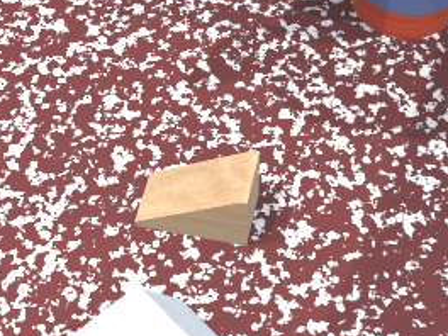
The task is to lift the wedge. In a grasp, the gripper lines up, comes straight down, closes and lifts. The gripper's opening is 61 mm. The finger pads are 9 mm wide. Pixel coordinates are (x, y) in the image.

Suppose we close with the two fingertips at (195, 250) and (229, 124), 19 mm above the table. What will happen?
It's held firmly, and lifts cleanly.
